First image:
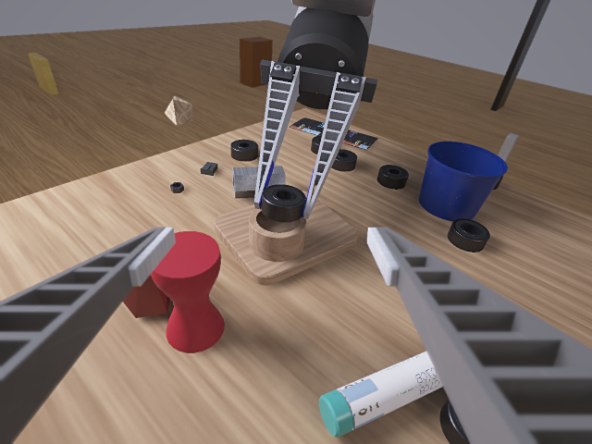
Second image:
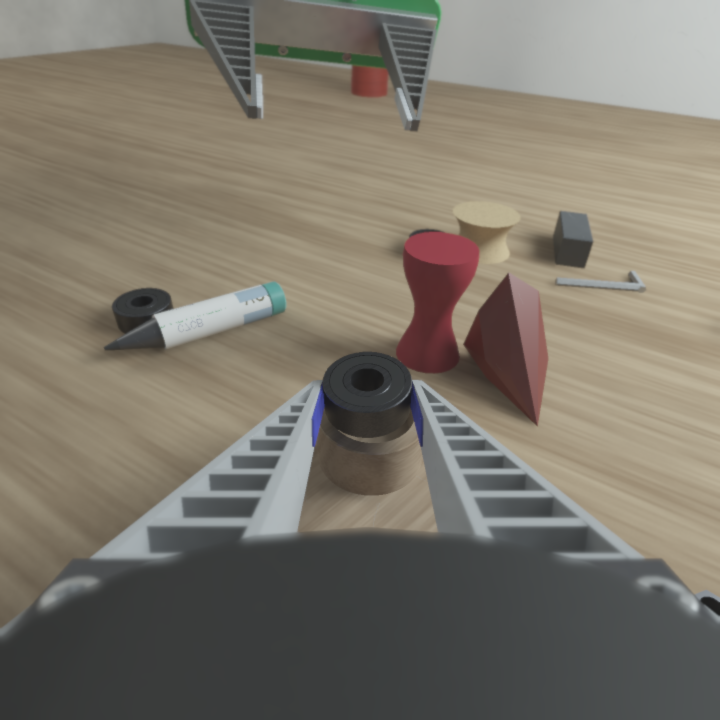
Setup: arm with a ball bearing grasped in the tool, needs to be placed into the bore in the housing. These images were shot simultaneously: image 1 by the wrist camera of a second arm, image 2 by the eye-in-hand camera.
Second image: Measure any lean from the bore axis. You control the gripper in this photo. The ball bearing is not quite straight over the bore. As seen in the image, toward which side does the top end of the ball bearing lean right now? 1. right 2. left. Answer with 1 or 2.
2
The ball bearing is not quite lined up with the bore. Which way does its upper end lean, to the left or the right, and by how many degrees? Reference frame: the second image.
To the left, 2°
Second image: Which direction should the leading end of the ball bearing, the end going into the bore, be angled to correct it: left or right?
left
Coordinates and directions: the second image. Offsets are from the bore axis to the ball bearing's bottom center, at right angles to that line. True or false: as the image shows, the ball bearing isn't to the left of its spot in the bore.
False
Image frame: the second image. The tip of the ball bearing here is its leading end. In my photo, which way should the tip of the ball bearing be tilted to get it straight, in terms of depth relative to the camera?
Toward the camera
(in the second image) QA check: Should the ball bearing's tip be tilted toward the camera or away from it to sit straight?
The tip should be tilted 3° toward the camera.
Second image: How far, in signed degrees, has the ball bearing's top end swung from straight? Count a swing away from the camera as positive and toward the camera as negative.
-3°
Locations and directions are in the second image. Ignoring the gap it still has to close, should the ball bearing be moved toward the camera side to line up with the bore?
No
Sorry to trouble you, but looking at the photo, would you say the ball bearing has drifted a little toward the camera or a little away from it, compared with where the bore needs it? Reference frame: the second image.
toward
